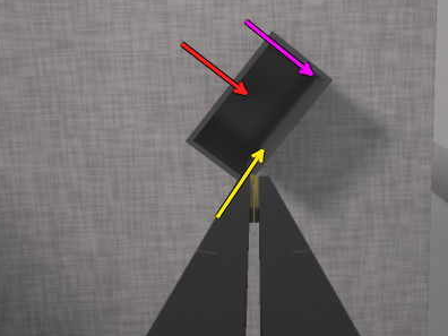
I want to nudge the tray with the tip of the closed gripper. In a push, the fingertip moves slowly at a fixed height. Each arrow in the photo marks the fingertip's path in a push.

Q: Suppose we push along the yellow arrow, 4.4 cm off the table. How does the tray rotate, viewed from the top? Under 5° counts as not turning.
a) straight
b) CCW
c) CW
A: b
